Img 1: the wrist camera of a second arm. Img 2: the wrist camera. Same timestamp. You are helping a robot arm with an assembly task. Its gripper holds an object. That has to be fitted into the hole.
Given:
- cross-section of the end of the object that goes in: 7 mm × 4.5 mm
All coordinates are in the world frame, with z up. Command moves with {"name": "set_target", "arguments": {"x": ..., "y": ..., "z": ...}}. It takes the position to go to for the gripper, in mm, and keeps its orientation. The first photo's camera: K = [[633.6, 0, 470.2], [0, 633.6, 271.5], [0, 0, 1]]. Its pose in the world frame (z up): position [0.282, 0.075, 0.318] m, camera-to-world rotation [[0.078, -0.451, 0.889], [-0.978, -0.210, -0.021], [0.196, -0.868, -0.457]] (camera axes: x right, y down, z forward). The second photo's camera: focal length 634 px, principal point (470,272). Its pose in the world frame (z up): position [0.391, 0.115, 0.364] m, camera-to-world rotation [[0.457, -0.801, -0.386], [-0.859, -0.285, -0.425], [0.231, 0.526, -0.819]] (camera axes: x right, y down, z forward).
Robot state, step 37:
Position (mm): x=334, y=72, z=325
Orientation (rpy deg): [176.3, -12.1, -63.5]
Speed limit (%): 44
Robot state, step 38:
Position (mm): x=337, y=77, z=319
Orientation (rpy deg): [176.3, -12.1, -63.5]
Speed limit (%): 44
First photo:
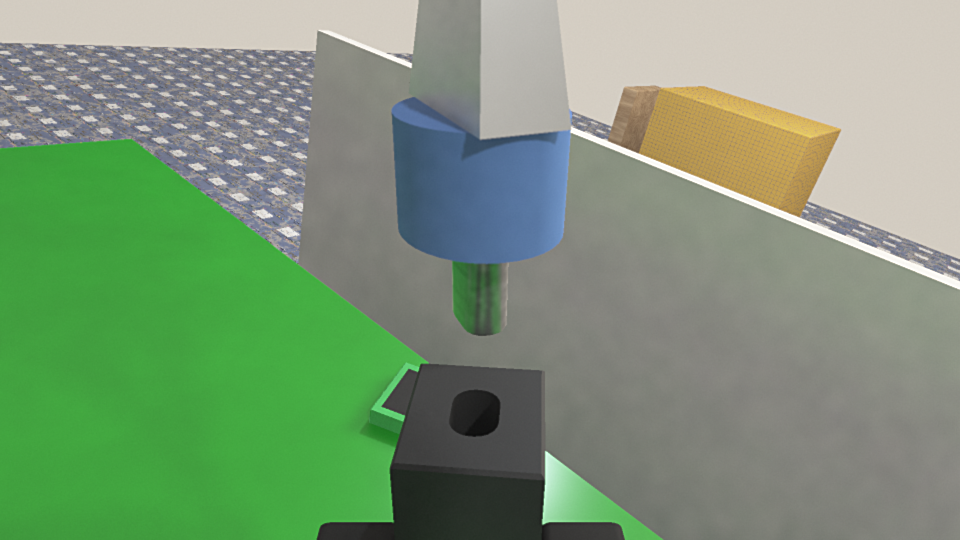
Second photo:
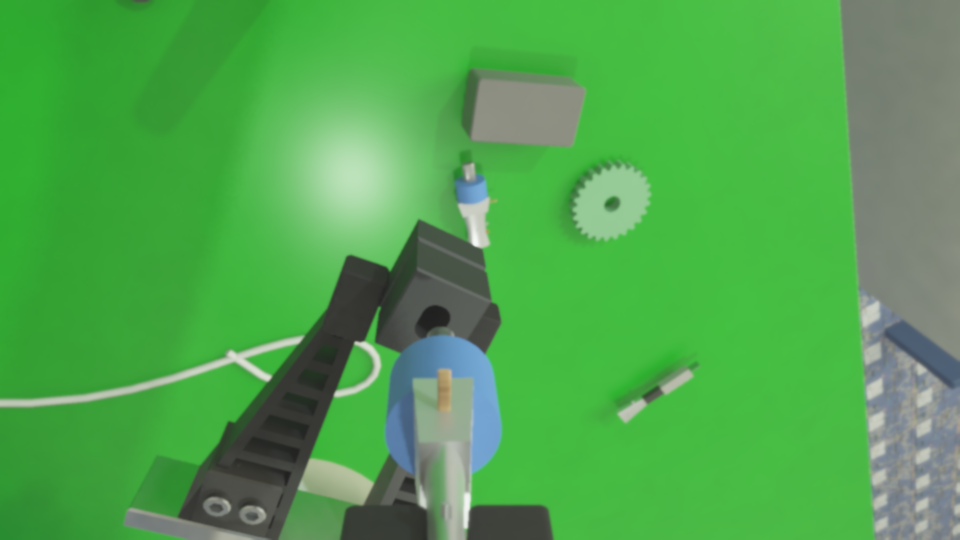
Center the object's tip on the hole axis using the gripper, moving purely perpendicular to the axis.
{"name": "set_target", "arguments": {"x": 334, "y": 77, "z": 319}}
